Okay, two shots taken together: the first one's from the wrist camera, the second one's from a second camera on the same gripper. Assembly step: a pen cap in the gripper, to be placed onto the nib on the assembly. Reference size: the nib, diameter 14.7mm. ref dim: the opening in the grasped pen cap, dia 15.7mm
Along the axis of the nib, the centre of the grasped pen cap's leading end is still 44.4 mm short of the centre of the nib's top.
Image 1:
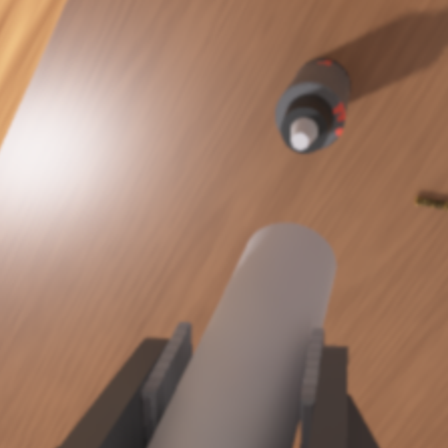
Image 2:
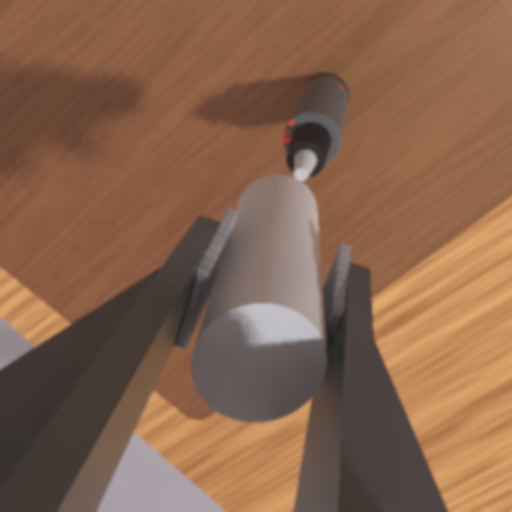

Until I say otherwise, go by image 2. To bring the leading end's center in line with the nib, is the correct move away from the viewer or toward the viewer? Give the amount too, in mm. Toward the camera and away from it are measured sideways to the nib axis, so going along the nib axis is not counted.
12.2 mm away
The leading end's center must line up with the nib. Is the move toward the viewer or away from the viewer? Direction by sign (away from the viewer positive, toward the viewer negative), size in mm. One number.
12.2
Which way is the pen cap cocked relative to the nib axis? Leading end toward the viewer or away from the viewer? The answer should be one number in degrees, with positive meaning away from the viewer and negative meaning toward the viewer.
9
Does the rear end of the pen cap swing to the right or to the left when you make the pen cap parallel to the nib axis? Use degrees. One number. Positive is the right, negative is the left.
-5
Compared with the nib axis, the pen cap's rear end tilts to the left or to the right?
right
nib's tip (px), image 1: (300, 141)
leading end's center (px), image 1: (290, 261)
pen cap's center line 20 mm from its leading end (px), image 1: (265, 330)
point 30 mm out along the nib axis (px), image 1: (285, 178)
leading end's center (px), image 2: (277, 211)
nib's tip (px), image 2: (301, 174)
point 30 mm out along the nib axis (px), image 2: (285, 225)
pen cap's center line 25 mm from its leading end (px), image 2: (271, 266)
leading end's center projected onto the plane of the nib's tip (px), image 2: (303, 137)
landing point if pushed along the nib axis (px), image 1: (311, 186)
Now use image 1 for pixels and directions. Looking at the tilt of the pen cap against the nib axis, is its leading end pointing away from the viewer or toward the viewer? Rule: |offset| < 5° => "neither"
toward
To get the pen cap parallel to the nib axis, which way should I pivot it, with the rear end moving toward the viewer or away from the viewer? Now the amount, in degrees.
10° toward
